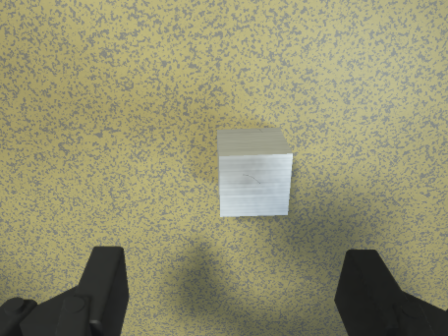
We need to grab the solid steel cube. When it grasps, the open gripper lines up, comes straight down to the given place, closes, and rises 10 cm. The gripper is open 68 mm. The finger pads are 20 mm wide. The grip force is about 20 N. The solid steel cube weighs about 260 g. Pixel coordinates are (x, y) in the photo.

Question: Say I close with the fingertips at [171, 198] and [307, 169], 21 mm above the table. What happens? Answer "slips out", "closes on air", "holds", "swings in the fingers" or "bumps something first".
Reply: holds
